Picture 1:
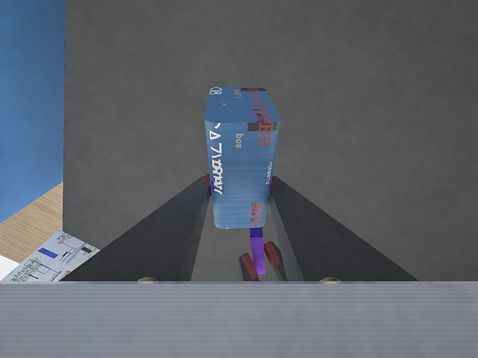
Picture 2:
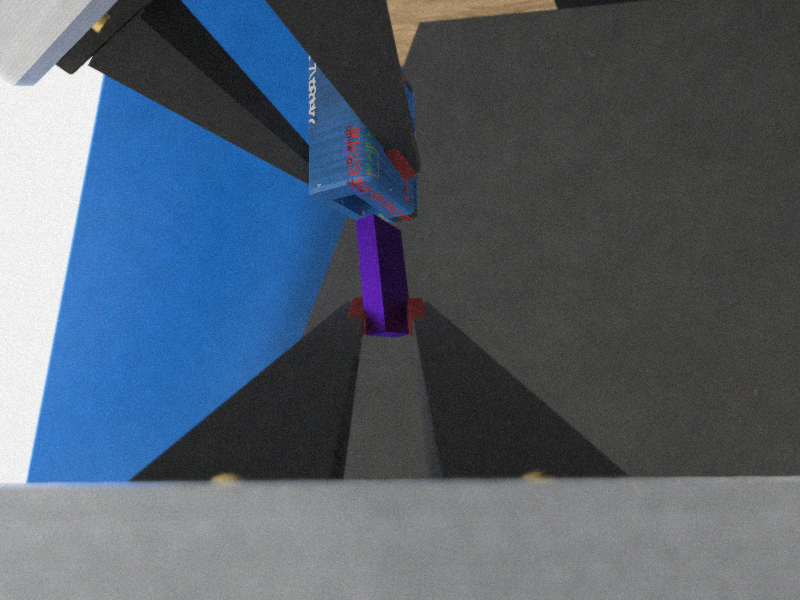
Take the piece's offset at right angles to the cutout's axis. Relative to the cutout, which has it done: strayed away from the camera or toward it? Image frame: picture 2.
toward
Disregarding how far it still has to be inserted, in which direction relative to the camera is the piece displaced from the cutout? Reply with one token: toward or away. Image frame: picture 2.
toward
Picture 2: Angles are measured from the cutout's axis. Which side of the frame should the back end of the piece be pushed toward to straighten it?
Left
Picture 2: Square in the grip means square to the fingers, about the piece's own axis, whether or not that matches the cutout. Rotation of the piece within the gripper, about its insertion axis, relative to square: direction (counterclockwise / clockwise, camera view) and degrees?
counterclockwise, 32°
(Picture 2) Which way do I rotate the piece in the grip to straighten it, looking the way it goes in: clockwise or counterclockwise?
clockwise
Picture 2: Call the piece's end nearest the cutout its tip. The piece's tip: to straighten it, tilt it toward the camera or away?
Toward, by 6°.
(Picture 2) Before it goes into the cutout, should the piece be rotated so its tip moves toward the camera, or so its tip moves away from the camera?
It should be rotated so its tip moves toward the camera.
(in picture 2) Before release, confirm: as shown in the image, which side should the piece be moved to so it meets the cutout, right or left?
Left
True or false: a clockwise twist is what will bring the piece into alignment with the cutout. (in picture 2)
True
